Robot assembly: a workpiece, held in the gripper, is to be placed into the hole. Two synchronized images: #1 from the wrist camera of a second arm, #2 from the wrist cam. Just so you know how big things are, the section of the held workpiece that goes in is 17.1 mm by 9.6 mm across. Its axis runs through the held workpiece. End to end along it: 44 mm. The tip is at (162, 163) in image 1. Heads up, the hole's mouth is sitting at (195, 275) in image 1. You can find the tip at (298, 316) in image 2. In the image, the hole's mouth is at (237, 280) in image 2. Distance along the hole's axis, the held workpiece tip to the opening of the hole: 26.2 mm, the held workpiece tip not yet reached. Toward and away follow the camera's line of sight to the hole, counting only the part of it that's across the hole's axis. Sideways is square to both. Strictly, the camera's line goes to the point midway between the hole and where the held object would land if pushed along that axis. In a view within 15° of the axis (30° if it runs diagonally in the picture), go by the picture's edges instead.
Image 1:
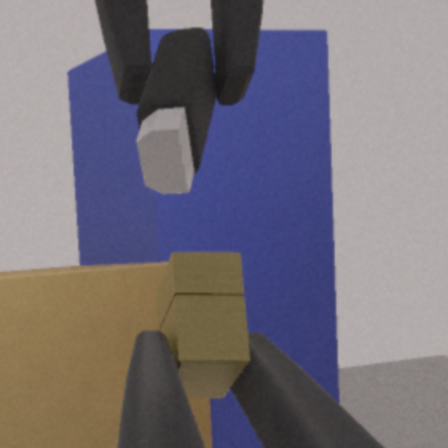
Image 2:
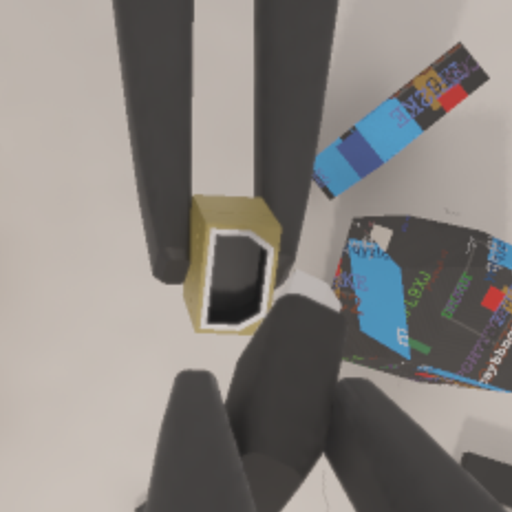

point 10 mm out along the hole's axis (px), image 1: (192, 233)
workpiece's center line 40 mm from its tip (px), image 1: (189, 65)
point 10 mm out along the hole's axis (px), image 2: (245, 297)
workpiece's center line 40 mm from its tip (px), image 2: (258, 475)
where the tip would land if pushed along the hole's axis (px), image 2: (272, 271)
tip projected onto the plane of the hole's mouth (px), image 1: (168, 270)
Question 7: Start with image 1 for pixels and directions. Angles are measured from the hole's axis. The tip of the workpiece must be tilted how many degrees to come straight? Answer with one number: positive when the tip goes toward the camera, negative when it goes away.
-22°
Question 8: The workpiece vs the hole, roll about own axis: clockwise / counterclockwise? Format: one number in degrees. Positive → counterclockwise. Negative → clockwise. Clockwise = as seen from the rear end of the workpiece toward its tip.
-19
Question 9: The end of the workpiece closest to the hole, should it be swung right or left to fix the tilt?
It should be swung right.
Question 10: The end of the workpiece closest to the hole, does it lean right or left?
It leans left.
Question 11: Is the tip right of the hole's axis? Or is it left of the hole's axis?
left
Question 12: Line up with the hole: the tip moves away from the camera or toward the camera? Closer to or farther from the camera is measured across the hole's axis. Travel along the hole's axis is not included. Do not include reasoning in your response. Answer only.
away
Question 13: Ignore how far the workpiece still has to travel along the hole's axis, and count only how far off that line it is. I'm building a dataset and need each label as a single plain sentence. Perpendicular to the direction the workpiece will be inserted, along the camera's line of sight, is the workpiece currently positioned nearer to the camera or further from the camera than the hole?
It is positioned nearer to the camera.
